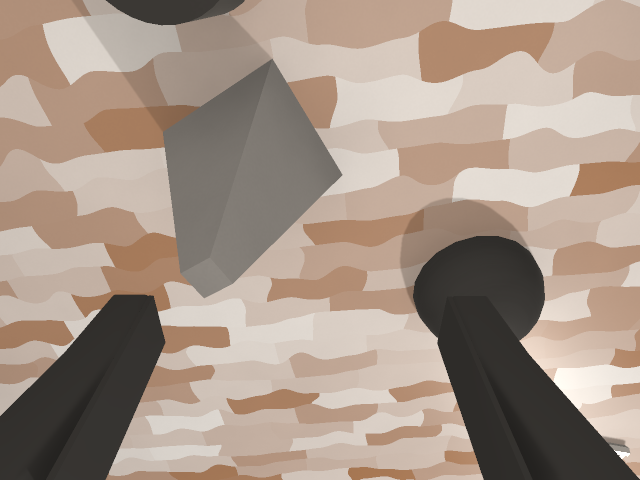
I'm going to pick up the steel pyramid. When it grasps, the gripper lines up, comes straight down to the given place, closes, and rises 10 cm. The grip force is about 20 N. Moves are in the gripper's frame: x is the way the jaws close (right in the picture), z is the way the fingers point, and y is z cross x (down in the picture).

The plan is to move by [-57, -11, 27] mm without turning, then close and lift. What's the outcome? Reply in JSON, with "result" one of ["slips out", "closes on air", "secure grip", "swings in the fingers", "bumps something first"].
{"result": "bumps something first"}

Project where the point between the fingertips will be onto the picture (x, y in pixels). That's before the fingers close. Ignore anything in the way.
[95, 222]

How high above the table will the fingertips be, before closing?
62 mm
